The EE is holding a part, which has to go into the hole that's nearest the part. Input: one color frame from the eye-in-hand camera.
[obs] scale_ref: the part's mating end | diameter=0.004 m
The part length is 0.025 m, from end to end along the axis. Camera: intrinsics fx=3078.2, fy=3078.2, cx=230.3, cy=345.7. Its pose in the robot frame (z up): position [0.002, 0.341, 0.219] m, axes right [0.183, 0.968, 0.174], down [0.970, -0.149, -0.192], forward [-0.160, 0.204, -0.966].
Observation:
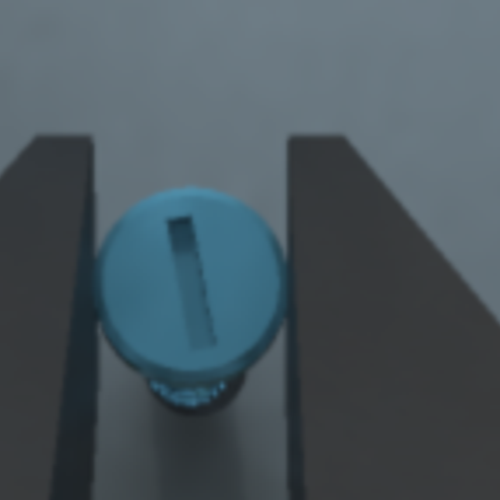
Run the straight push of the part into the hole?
Yes. It's lined up and straight, so guide it straight in.
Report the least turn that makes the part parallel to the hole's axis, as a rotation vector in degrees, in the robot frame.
[1, -2, 0]
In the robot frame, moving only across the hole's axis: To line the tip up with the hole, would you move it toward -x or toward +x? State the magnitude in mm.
+x, 0.1 mm
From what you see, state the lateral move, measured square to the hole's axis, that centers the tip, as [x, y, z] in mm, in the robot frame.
[0.1, 0.3, 0.1]
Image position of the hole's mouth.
(195, 364)
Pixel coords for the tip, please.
(188, 364)
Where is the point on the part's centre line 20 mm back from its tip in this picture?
(190, 300)
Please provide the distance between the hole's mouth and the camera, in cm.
14.3 cm
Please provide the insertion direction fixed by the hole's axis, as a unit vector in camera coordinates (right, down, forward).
[0.00, 0.16, 0.99]
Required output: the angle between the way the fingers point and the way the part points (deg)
37 deg
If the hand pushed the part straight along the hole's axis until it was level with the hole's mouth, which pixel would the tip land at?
(188, 365)
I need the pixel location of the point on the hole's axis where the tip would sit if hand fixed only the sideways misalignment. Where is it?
(195, 364)
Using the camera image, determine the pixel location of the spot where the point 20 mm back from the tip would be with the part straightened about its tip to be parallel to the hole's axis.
(182, 285)
